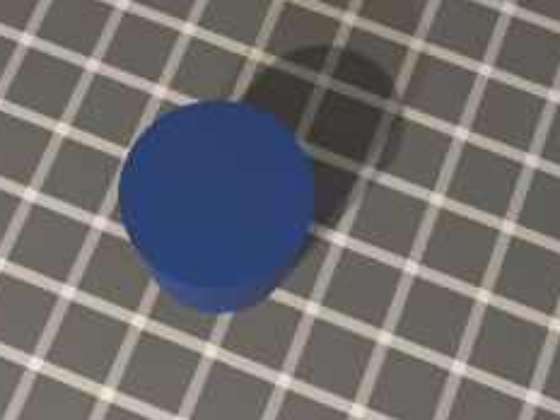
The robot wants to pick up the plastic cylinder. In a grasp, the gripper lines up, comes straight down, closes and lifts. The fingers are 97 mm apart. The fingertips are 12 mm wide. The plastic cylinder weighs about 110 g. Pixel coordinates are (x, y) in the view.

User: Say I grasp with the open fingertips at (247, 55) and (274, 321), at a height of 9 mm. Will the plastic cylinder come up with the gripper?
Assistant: Yes.
